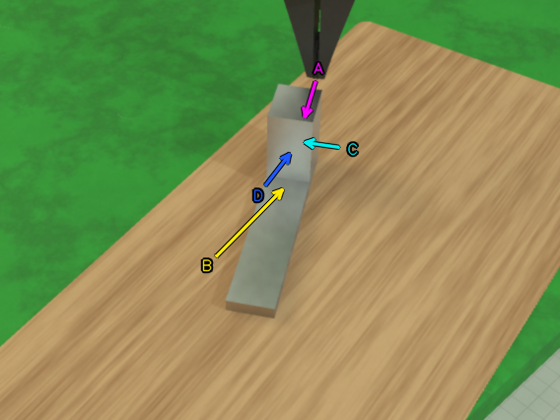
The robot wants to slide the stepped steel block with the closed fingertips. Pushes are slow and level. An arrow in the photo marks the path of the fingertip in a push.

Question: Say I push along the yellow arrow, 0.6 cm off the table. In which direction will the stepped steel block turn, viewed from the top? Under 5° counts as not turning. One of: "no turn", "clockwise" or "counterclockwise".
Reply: counterclockwise
